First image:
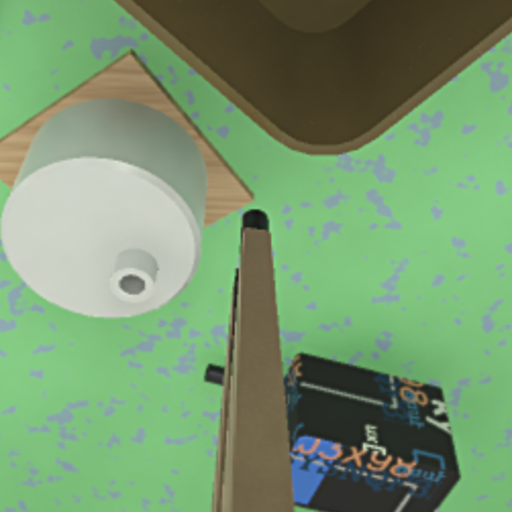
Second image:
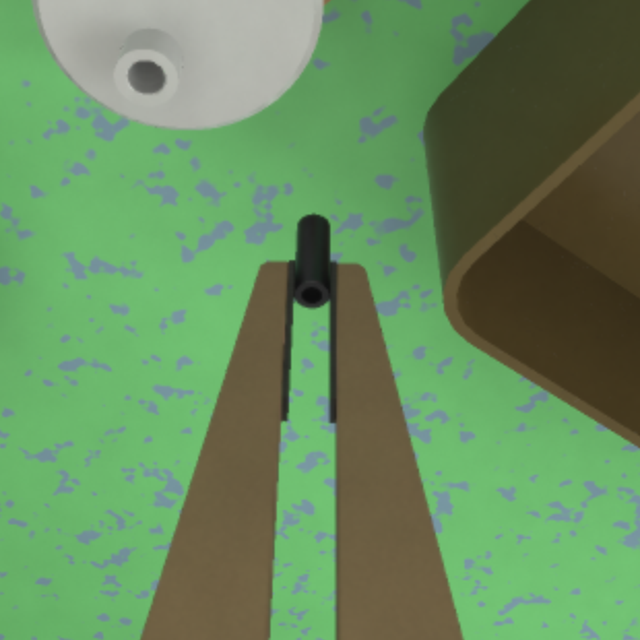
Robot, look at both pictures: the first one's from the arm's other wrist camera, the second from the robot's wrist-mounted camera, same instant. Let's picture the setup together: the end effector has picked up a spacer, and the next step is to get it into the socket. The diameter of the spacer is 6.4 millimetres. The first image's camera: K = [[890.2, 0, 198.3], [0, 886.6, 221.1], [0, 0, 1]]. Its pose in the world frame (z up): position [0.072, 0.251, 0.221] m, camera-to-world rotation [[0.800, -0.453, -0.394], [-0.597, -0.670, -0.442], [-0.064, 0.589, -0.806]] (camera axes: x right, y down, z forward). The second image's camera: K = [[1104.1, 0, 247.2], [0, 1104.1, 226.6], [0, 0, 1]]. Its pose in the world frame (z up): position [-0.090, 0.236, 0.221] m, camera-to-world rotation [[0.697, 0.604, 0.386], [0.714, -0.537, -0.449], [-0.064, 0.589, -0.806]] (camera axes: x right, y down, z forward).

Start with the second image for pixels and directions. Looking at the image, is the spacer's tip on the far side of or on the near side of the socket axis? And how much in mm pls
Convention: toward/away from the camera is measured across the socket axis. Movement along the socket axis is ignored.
far side, 23.1 mm
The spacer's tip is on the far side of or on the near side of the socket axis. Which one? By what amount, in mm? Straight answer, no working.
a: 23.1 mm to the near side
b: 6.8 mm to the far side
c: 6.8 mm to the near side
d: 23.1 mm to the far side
d
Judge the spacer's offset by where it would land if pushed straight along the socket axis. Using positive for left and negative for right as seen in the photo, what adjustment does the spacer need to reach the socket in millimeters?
+34.8 mm
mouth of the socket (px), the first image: (132, 285)
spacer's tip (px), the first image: (255, 220)
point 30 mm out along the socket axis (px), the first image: (116, 368)
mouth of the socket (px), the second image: (146, 78)
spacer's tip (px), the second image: (313, 227)
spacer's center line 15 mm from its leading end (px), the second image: (312, 277)
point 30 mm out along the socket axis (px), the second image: (120, 168)
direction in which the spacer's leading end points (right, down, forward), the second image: [0.06, -0.59, 0.81]
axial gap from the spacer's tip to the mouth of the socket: 6.8 mm
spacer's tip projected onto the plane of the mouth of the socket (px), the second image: (314, 207)
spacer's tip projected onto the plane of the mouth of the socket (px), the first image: (255, 203)
